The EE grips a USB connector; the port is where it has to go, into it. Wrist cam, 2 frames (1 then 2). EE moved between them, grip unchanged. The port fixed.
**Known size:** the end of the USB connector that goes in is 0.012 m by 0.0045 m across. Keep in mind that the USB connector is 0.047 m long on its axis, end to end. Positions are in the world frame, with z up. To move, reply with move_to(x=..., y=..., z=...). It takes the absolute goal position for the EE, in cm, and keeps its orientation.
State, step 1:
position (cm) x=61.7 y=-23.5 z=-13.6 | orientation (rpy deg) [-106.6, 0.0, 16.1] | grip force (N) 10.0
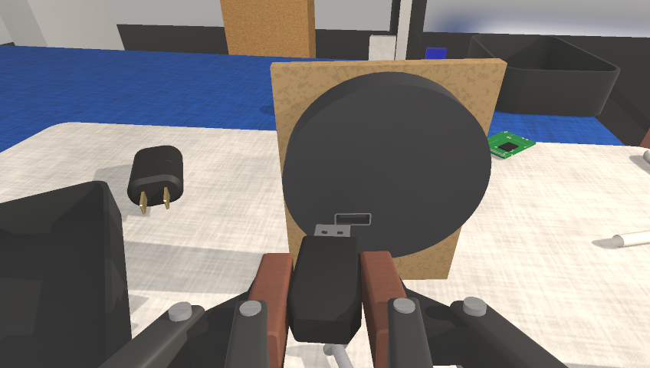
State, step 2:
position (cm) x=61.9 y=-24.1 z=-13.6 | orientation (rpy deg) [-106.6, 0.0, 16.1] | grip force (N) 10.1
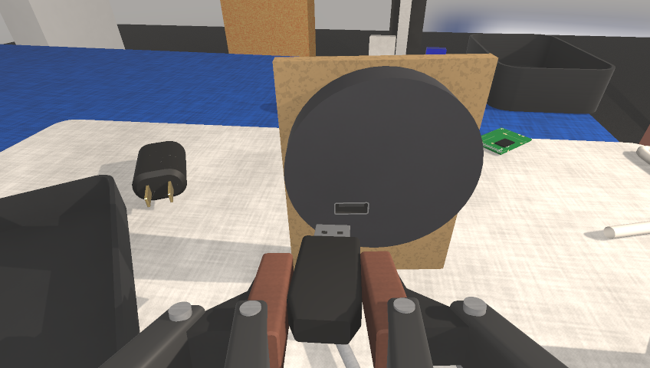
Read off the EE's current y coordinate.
-24.1
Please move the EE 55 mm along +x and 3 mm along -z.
move_to(x=67.4, y=-24.1, z=-13.9)
